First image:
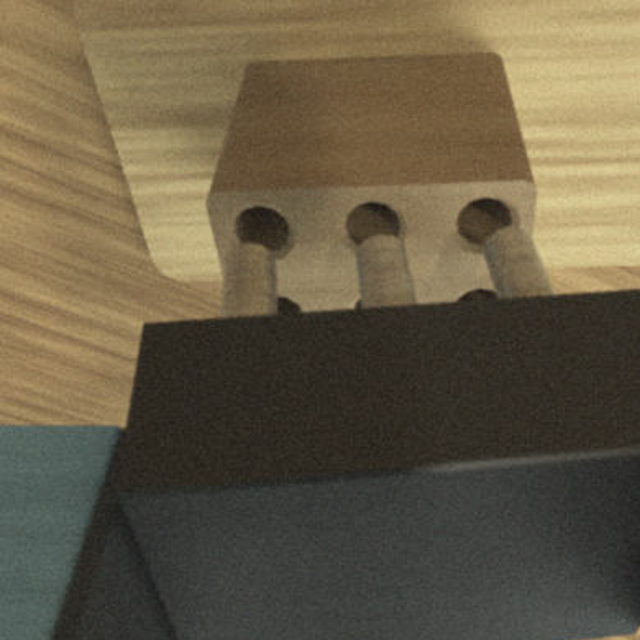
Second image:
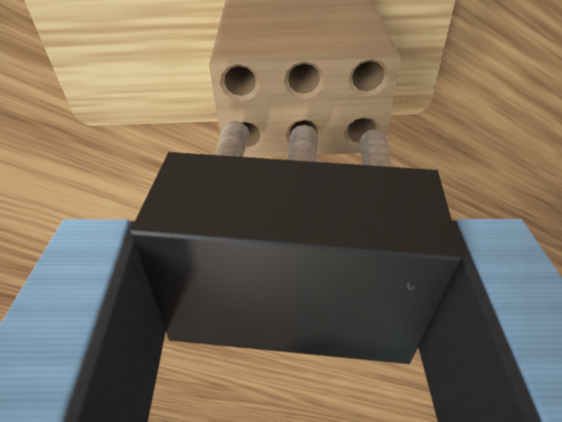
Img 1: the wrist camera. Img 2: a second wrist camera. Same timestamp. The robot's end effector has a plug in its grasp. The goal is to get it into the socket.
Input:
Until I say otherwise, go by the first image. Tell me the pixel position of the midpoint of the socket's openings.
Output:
(375, 274)

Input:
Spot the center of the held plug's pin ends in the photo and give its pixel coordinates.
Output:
(381, 306)

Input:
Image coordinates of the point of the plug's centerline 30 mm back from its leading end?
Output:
(426, 573)

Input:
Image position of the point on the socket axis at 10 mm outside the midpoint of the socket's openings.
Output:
(375, 333)

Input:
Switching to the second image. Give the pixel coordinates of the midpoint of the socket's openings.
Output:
(304, 109)

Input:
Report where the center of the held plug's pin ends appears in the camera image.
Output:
(302, 163)

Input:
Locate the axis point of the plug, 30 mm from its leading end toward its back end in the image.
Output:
(289, 304)

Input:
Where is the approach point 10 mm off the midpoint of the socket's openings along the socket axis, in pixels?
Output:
(306, 138)

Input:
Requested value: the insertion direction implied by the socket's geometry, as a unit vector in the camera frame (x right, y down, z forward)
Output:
[-0.01, -0.69, 0.73]

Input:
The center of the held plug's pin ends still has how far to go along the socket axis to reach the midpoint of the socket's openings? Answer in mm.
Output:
11.3 mm

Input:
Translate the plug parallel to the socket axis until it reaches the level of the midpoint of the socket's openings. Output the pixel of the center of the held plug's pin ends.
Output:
(299, 129)

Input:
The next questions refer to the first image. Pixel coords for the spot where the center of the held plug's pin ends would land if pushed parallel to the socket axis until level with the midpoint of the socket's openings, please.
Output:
(381, 240)

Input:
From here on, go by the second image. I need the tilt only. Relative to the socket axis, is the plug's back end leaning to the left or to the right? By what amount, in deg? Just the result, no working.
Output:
left, 6.2°

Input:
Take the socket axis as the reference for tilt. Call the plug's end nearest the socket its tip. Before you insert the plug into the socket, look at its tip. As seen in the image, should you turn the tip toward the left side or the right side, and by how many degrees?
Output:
The left side, 6.2 degrees

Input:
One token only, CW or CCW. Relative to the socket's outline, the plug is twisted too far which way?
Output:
CW

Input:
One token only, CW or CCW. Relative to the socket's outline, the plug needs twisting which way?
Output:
CCW

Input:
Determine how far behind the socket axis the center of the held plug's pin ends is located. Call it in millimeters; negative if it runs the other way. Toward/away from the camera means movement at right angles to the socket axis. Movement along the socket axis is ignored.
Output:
+4.6

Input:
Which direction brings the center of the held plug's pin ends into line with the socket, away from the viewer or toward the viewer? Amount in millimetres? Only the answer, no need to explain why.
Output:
toward, 4.6 mm

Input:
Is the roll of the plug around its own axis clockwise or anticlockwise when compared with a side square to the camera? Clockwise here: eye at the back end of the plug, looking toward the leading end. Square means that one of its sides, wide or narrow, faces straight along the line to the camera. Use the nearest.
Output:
anticlockwise
